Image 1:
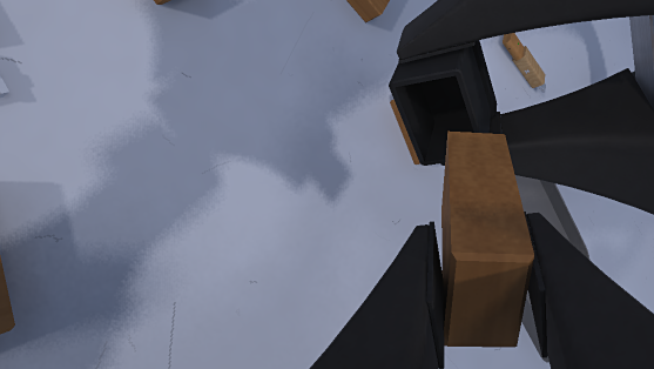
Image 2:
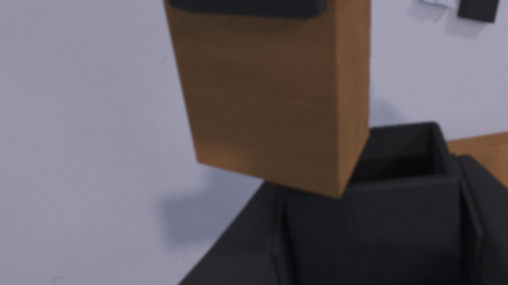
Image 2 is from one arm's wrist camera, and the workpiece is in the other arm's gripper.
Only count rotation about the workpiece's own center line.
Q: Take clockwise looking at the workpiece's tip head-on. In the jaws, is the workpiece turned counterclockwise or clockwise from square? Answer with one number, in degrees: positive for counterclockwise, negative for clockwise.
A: 10.6
